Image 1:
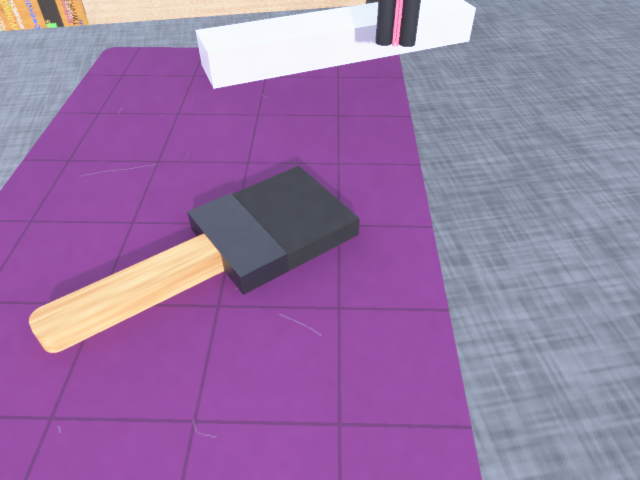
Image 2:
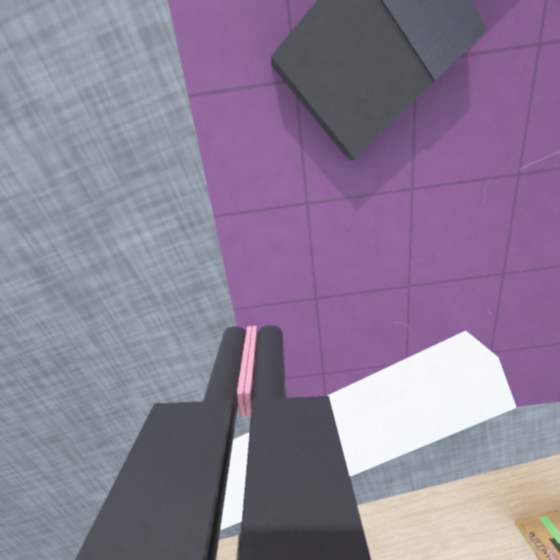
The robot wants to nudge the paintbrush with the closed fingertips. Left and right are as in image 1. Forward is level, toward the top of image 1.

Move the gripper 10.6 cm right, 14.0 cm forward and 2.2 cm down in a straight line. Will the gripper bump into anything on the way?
No.
